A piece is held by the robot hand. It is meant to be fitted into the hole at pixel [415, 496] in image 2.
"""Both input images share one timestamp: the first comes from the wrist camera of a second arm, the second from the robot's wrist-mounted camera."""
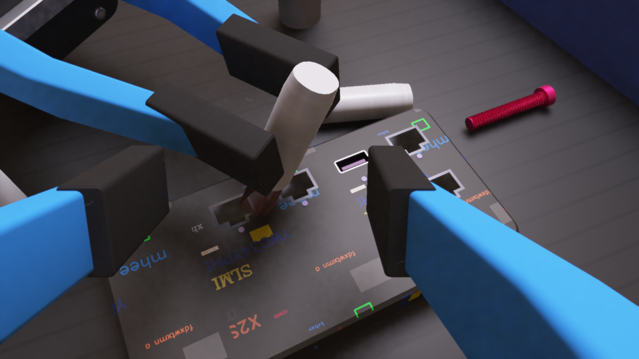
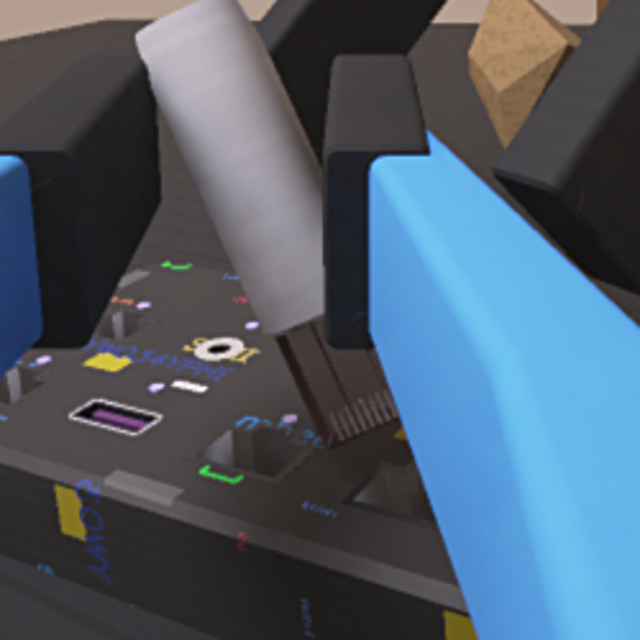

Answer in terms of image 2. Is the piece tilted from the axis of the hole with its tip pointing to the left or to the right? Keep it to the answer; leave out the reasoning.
Right
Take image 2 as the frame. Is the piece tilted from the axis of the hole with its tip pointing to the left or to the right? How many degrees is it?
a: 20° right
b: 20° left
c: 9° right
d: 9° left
a
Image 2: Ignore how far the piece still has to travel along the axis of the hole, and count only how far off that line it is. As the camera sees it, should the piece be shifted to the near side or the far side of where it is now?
the near side
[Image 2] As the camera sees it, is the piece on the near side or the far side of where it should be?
the far side
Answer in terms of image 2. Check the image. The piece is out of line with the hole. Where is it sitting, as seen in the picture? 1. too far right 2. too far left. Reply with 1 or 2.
2
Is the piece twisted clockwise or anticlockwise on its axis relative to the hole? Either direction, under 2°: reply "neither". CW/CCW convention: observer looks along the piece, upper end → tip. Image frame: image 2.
Anticlockwise
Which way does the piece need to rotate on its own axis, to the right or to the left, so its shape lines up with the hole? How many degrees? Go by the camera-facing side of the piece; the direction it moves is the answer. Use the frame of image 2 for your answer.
31° left
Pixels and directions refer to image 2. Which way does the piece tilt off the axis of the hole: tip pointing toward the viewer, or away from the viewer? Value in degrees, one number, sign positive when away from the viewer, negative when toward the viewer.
-13
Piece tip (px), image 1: [255, 202]
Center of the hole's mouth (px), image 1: [232, 209]
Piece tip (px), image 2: [372, 423]
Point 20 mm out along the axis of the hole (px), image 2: [402, 335]
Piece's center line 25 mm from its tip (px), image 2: [286, 236]
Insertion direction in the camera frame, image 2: [0.08, 0.97, 0.23]
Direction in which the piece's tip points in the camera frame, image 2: [0.42, 0.91, -0.01]
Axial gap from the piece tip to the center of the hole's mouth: 0.0055 m
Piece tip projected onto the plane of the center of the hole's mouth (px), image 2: [376, 464]
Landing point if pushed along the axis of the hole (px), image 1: [257, 210]
